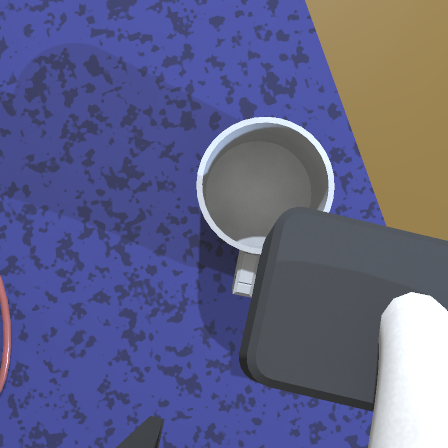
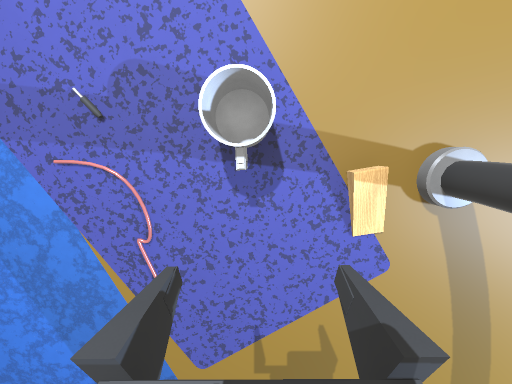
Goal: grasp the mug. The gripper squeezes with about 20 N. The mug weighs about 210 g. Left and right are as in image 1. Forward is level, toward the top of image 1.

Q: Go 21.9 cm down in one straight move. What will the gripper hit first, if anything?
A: The table
